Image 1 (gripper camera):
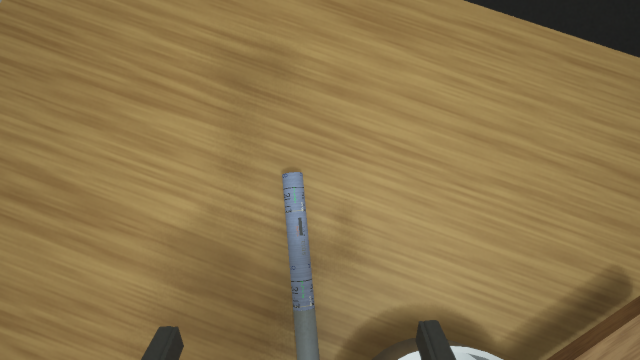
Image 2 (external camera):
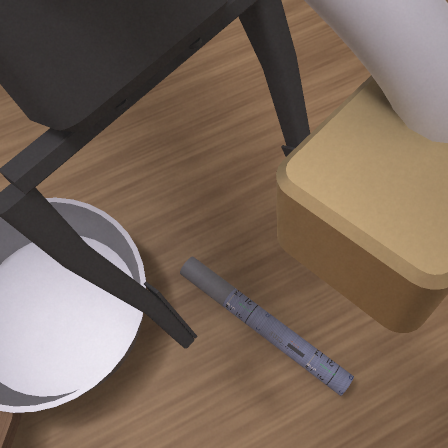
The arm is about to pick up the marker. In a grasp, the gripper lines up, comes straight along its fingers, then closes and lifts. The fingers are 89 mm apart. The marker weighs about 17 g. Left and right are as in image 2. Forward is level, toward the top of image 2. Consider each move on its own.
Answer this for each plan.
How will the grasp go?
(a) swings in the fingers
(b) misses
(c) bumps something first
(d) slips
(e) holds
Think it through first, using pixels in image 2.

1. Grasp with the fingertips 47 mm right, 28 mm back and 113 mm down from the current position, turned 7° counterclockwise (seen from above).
Open fingertips: (282, 416) and (350, 303)
Their height above the table: 19 mm
Way in: clear.
The fingers overlap it by 1 mm from their tips.
They meet a corner or a slope.
That's too steep for friction to hold.
Answer: d

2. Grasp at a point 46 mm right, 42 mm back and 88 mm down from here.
Open fingertips: (278, 432) and (367, 320)
Their height above the table: 43 mm
Way in: clear.
Between the pads: nothing. They close 29 mm short of it.
Answer: b

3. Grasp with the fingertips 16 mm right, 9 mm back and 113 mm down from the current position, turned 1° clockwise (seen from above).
Open fingertips: (226, 378) and (313, 283)
Their height above the table: 19 mm
Way in: clear.
The fingers overlap it by 1 mm from their tips.
They meet a corner or a slope.
That's too steep for friction to hold.
Answer: d

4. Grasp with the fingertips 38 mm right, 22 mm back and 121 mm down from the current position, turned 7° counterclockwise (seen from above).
Open fingertips: (267, 406) and (334, 298)
Their height above the table: 10 mm
Way in: clear.
The fingers overlap it by 11 mm from their tips.
Width at the pads: 15 mm
Once gripped, the pads press on it head-on.
Weight: about 17 g
Center of mass: (262, 322)
The pads can hold that.
Answer: e

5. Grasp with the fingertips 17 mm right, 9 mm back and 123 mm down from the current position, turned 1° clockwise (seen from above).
Open fingertips: (227, 379) and (311, 287)
Their height above the table: 8 mm
Way in: clear.
The fingers overlap it by 13 mm from their tips.
Width at the pads: 15 mm
Once gripped, the pads press on it about 5° from head-on.
Weight: about 17 g
Center of mass: (262, 322)
The pads can hold that.
Answer: e
